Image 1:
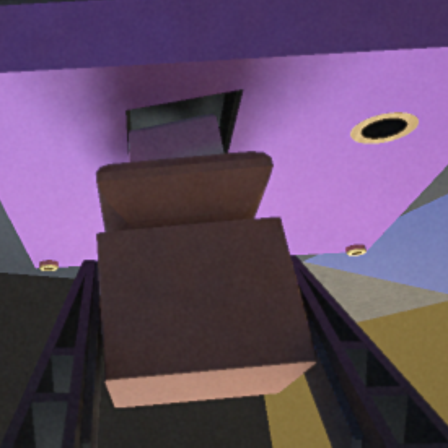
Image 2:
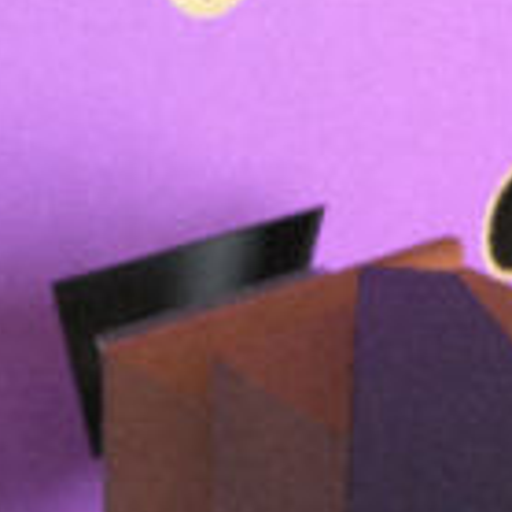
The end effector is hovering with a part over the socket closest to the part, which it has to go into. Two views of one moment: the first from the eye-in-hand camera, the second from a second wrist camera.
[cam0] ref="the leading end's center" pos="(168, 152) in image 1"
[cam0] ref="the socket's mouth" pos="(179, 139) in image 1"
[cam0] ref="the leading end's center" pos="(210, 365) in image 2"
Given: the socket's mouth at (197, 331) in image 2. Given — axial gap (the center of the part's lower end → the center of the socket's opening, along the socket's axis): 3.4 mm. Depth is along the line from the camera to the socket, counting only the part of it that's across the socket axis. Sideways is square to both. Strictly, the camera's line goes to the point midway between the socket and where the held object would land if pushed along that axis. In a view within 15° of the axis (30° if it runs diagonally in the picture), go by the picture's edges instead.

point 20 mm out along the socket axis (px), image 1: (189, 223)
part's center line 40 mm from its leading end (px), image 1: (196, 341)
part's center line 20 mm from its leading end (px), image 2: (321, 437)
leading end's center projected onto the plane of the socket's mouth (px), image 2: (193, 353)
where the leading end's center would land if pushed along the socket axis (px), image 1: (167, 139)
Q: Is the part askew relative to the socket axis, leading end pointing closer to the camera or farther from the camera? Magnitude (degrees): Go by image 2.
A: farther, 2°
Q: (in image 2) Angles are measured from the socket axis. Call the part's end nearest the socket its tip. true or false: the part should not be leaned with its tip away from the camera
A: true
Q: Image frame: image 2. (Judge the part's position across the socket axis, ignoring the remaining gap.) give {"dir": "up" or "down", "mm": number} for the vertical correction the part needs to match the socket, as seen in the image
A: {"dir": "up", "mm": 2.5}
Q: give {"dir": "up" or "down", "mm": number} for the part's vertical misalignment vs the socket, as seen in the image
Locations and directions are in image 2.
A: {"dir": "down", "mm": 2.5}
